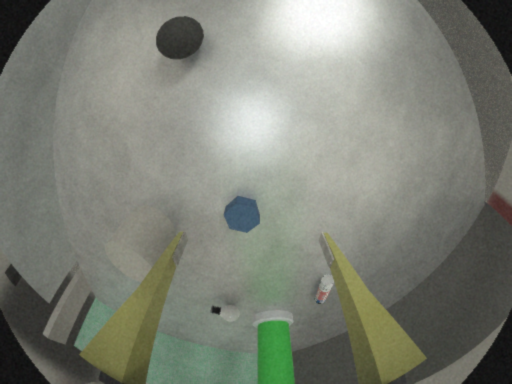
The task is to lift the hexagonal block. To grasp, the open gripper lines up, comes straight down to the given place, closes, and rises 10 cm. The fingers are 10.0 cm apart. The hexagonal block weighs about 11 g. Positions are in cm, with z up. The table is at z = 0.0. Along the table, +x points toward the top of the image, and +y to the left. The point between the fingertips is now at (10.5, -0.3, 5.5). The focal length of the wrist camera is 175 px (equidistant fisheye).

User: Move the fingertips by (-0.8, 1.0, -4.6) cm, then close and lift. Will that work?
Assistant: Yes.

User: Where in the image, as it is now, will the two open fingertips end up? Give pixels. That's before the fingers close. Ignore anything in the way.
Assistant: (194, 210) and (295, 211)
